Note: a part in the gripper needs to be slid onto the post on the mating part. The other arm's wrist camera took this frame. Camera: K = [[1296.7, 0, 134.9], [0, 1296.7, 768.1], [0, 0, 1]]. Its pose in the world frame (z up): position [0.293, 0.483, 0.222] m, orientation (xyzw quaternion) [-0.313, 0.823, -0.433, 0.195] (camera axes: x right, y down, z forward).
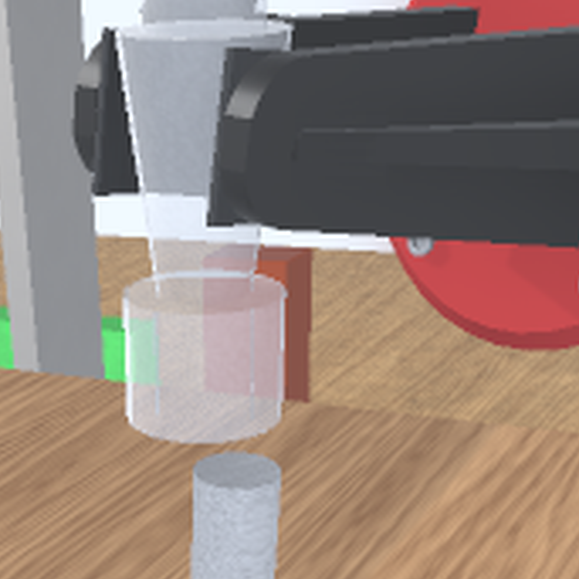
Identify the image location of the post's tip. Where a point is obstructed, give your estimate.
(237, 470)
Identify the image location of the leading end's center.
(204, 416)
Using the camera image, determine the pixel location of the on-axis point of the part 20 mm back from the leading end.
(204, 264)
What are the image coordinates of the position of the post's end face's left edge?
(193, 469)
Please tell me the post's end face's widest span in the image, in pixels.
87
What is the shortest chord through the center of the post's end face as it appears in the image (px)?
37
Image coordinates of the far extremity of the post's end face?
(237, 452)
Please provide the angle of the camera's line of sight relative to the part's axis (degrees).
70
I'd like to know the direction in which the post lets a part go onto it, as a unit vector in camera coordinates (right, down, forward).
[0.01, 0.79, 0.61]
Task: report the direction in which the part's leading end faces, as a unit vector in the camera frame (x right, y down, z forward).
[0.03, 0.82, 0.58]
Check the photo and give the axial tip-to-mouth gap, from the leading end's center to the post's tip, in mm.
9.0
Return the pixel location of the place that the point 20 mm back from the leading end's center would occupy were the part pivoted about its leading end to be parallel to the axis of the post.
(208, 266)
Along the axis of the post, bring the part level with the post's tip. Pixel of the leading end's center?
(202, 476)
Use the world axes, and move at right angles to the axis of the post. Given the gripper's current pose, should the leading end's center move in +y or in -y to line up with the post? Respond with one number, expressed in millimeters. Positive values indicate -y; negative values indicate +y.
5.0
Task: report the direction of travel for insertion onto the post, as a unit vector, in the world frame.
[0.08, -0.02, -1.00]
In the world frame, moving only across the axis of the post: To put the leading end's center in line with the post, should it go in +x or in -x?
-x
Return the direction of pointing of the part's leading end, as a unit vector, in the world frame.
[0.03, -0.01, -1.00]
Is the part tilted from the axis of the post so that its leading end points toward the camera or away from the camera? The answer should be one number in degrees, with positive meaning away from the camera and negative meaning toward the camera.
-2
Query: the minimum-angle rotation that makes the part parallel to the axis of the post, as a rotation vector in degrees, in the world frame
[-1, -2, 0]
